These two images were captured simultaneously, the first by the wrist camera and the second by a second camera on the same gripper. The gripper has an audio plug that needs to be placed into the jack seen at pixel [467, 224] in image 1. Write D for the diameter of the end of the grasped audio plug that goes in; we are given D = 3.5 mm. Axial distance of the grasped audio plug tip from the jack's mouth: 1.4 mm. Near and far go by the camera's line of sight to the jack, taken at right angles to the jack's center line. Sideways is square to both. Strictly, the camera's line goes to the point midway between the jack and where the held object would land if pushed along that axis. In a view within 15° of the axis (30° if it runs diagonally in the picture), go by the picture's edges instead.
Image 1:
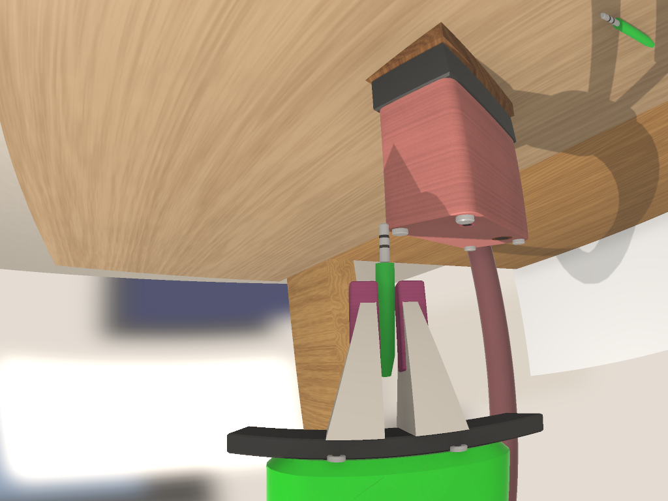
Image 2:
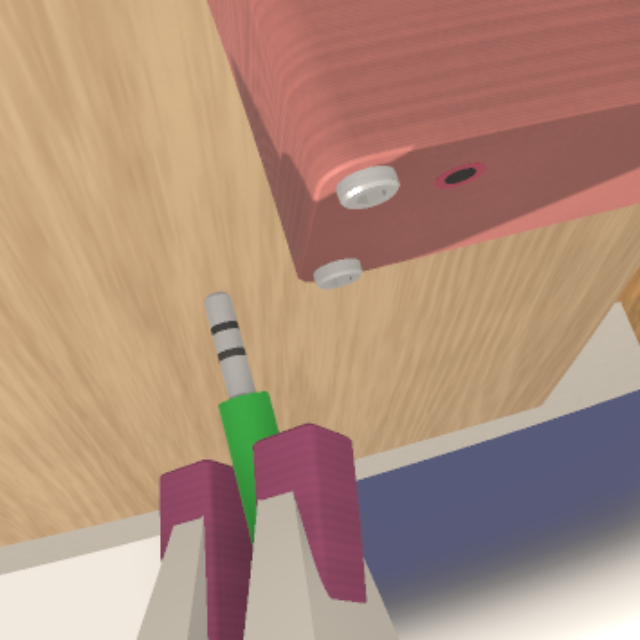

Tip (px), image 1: (383, 223)
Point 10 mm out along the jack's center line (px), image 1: (469, 250)
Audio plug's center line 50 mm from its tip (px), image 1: (385, 367)
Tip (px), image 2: (215, 295)
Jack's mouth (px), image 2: (460, 175)
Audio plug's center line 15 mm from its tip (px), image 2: (245, 407)
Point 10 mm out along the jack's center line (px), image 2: (489, 256)
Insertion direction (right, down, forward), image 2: [-0.22, -0.95, 0.24]
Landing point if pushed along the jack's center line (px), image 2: (212, 284)
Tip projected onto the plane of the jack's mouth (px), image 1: (383, 219)
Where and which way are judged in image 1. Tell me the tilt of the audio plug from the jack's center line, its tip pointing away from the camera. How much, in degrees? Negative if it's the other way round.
0.0
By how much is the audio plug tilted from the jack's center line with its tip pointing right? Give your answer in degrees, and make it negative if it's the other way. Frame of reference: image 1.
0.0
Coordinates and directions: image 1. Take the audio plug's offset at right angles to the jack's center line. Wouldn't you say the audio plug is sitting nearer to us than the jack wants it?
Yes
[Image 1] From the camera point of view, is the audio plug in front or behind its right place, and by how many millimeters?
In front, 16 mm
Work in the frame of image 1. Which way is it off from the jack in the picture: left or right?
Left
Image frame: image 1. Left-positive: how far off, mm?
31 mm
